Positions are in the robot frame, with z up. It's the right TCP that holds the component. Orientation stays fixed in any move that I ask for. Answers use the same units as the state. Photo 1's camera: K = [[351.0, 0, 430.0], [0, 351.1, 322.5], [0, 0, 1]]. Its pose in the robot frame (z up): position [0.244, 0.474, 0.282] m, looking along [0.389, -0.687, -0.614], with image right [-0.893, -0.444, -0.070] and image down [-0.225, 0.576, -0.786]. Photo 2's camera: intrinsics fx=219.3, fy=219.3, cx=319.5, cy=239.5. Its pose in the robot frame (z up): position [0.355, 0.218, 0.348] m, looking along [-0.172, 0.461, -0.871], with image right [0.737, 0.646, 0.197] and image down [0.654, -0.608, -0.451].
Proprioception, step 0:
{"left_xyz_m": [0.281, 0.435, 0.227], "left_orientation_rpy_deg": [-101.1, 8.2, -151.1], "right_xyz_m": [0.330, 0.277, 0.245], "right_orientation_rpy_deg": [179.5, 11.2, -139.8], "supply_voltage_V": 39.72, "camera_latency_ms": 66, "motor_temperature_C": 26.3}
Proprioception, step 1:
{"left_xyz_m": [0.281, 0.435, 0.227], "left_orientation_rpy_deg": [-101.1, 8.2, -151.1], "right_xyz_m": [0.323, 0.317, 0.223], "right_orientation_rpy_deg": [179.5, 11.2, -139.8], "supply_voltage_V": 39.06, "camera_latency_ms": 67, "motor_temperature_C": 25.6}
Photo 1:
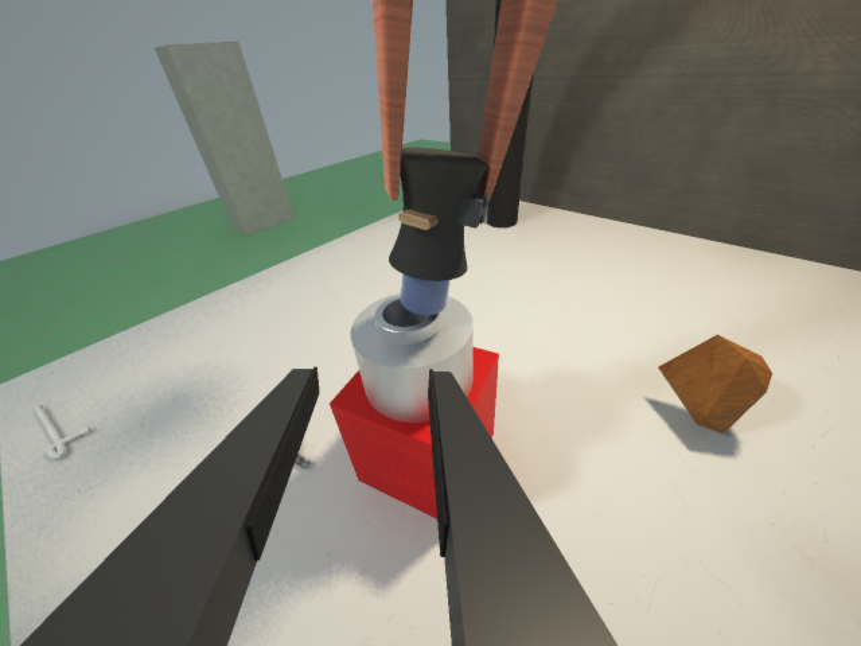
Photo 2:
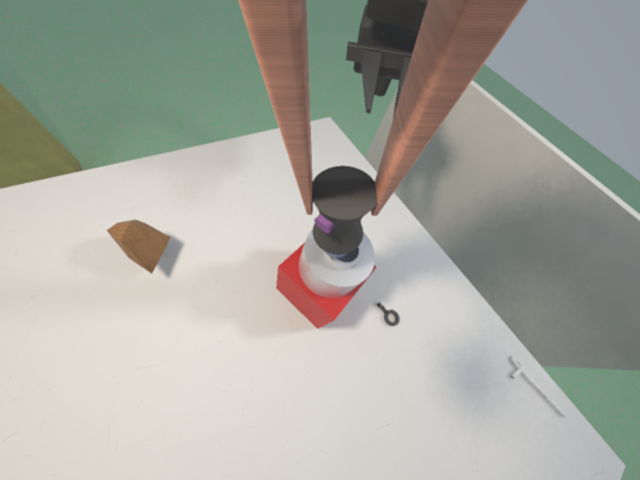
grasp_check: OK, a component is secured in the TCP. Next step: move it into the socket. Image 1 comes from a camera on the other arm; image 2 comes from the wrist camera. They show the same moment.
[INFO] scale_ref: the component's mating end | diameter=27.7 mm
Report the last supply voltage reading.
39.06 V
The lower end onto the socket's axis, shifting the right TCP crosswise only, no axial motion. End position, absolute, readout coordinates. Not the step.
[0.331, 0.323, 0.223]
